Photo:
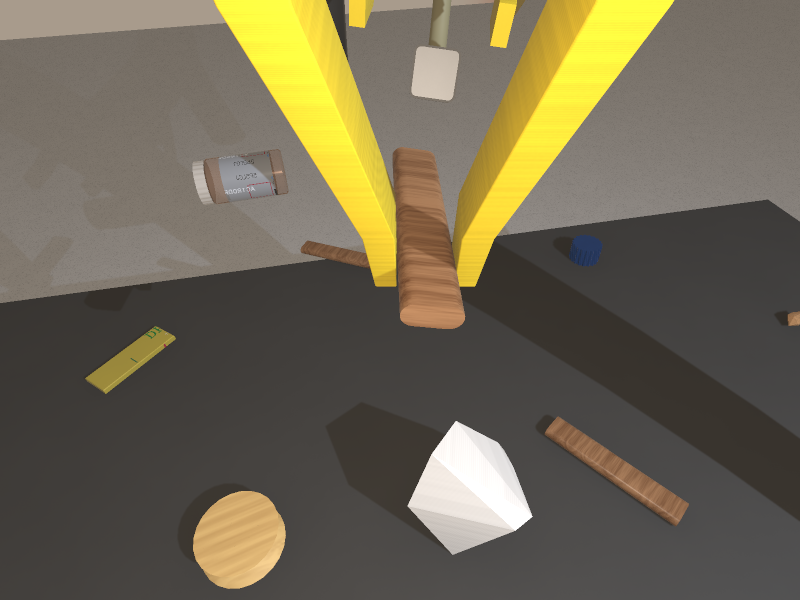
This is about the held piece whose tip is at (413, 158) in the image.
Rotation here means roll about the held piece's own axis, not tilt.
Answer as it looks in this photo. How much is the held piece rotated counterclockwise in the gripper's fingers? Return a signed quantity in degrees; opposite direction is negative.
-10
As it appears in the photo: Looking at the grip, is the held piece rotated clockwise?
yes
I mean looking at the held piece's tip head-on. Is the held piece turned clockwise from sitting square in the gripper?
no
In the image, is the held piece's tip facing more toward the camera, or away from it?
away
